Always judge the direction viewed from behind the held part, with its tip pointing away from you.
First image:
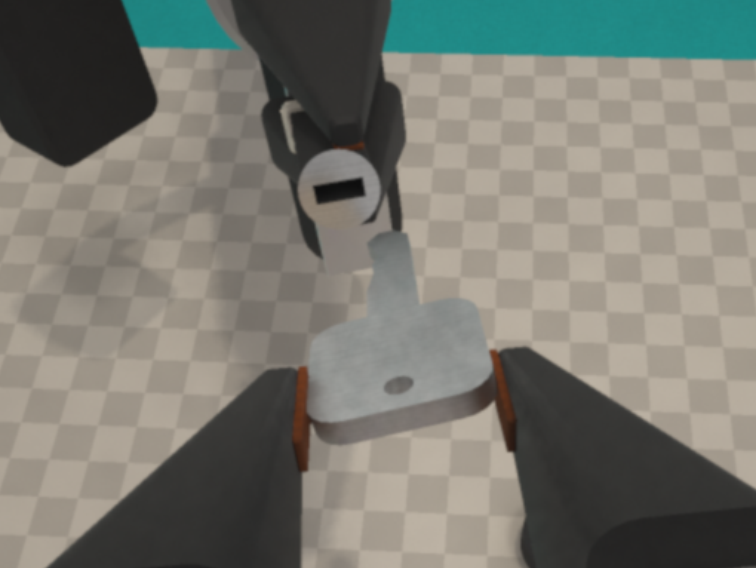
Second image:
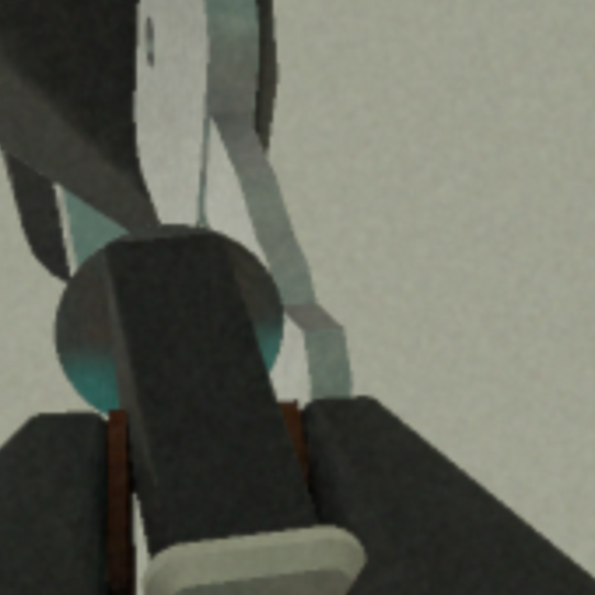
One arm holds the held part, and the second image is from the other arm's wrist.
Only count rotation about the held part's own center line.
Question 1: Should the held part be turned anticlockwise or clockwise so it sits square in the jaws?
clockwise
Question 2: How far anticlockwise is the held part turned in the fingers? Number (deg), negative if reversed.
9
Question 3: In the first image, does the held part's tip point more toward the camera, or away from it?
away
